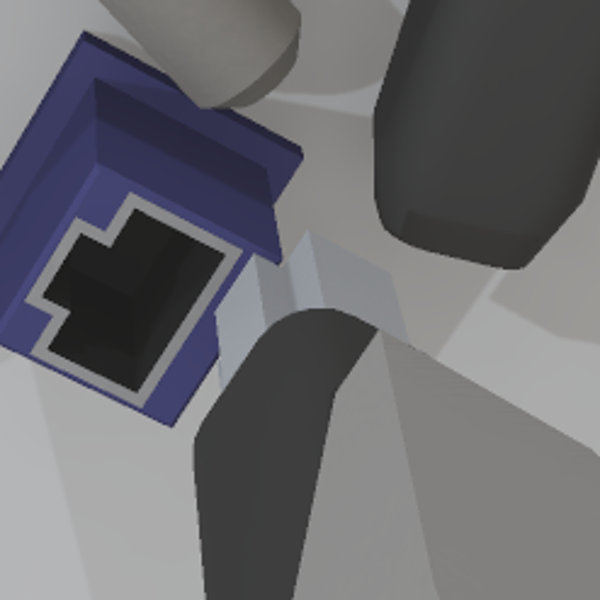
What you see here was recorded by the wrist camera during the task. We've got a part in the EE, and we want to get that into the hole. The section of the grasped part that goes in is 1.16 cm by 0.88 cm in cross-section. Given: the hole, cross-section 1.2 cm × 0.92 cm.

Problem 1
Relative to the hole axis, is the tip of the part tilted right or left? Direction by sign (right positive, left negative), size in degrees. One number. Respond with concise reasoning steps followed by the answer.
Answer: Tip at (303, 317)
10 mm back along its center line: (316, 386)
If it were straight, that would be at (316, 386)
The difference has a component of 0.0 px left
At about 15.58 px/mm, that's 0.0 / 15.58 = 0.0 mm
Its rear end leans asin(0.0 / 10) = 0° that way
Final answer: 0
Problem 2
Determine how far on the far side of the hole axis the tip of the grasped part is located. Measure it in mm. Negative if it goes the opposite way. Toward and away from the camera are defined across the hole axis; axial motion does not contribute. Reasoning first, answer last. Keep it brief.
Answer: Tip at (303, 317), hole at (135, 302)
Gap along the axis ≈ 0.1 mm
Pushed straight in, it lands at (303, 316)
Its miss has a component of 34.0 px away from the camera
Scale that way ≈ 13.26 px/mm
Offset = 34.0 / 13.26 = 2.6 mm
Final answer: 2.6
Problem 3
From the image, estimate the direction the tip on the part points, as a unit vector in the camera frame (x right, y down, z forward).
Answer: [-0.10, -0.46, 0.88]
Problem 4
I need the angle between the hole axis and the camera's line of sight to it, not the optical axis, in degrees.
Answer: 26°
